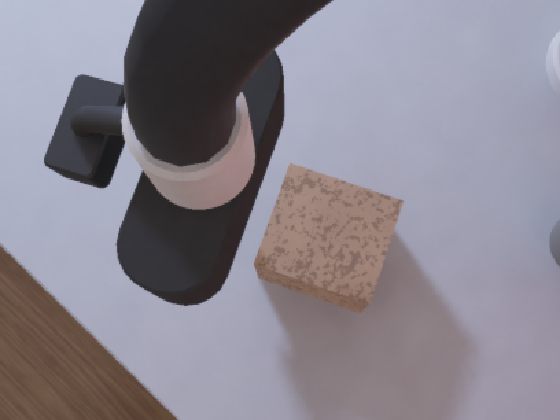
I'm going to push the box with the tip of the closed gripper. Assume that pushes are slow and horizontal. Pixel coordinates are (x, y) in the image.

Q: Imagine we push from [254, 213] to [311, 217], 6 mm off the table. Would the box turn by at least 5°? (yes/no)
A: yes
